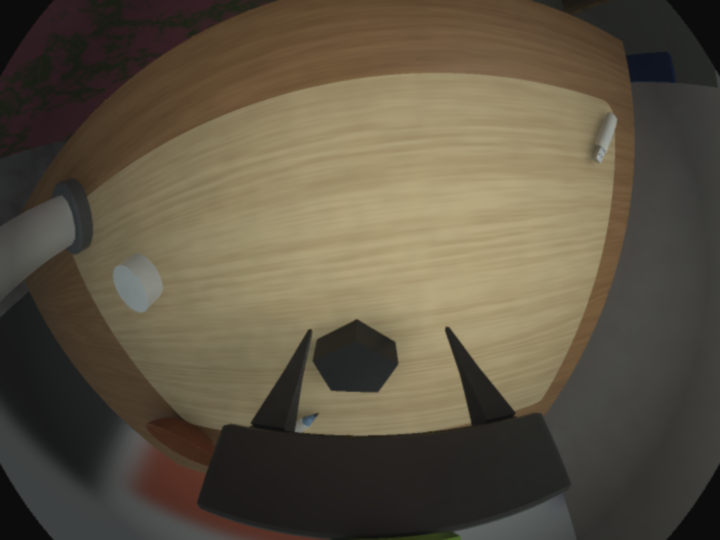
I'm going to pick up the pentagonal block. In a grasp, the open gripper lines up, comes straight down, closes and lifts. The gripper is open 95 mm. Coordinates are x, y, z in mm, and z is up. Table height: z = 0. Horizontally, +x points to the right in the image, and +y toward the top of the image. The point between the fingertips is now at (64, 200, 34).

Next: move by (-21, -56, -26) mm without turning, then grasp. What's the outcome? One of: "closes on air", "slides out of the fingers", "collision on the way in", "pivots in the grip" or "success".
success

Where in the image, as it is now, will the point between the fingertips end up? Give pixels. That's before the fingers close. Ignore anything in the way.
(352, 357)

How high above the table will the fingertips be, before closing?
8 mm
